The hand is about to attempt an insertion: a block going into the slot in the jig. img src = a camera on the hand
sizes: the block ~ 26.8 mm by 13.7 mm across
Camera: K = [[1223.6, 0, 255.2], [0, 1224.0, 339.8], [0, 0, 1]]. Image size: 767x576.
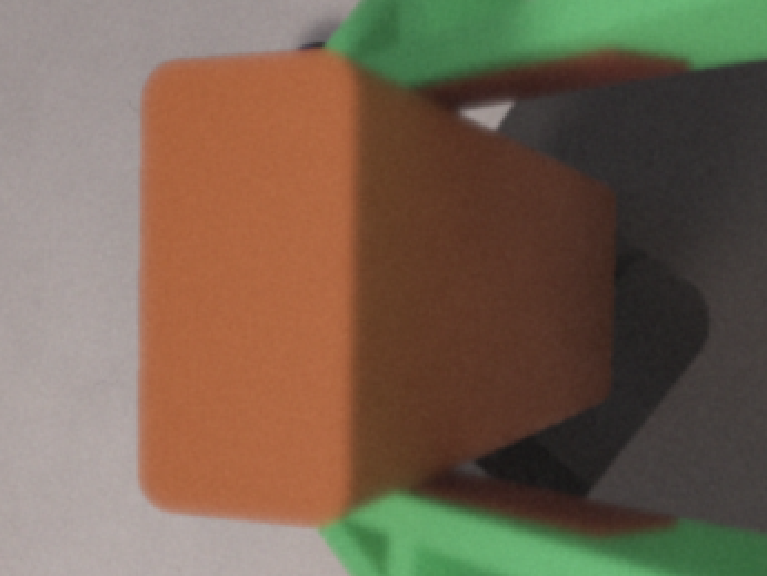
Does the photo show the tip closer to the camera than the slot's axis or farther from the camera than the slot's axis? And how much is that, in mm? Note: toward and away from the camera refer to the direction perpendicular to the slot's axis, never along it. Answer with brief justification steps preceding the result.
Tip at (556, 293), slot at (572, 373)
Gap along the axis ≈ 1.8 mm
Pushed straight in, it lands at (561, 294)
Its miss has a component of 20.1 px farther from the camera
Scale that way ≈ 7.91 px/mm
Offset = 20.1 / 7.91 = 2.5 mm
Answer: 2.5 mm farther
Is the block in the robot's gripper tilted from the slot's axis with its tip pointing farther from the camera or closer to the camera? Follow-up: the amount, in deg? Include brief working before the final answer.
Tip at (556, 293)
50 mm back along its center line: (434, 291)
If it were straight, that would be at (358, 258)
The difference has a component of 75.8 px closer to the camera
At about 10.29 px/mm, that's 75.8 / 10.29 = 7.4 mm
Its tail end leans asin(7.4 / 50) = 9° that way, so its tip points farther from the camera
Answer: 9 deg farther
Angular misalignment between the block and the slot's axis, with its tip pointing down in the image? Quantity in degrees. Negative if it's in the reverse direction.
-3
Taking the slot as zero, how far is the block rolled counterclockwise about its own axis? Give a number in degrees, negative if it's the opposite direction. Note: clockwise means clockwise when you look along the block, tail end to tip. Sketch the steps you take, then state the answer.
Across its tip, its midline runs from (553, 402) to (558, 183)
Matched to the slot, that would run from (491, 380) to (623, 202)
So it's rolled about 35° counterclockwise
Answer: 35
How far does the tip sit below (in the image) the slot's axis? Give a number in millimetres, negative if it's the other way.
-9.5
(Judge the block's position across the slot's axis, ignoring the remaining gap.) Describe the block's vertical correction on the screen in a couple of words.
Move it down
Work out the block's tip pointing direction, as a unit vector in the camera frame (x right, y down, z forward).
[0.43, -0.03, 0.90]
